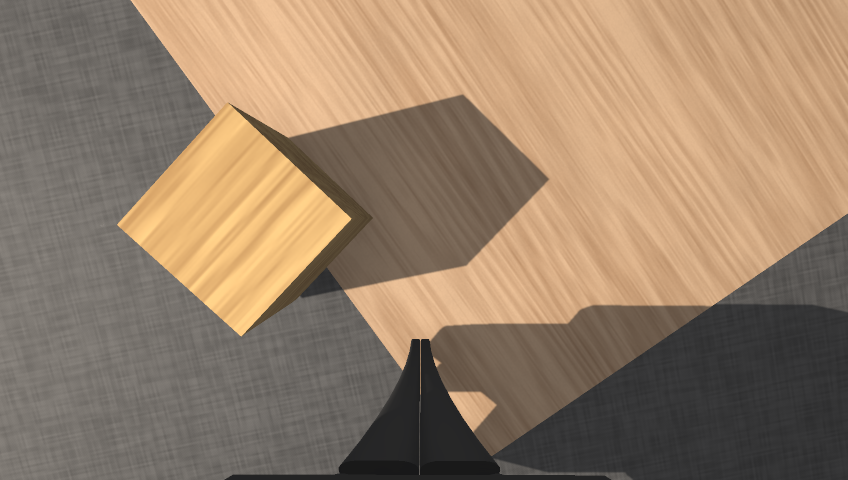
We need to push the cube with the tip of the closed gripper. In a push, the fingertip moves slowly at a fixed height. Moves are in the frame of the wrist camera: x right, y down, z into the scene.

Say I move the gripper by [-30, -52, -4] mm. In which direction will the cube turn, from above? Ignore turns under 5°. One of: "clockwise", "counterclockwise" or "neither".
counterclockwise

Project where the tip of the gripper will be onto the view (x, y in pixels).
[337, 203]

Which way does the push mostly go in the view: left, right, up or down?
up

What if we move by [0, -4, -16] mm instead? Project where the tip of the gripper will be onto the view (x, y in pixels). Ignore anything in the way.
[419, 348]

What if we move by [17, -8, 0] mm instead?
[467, 325]

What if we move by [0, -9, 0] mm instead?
[420, 320]

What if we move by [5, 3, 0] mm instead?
[433, 352]
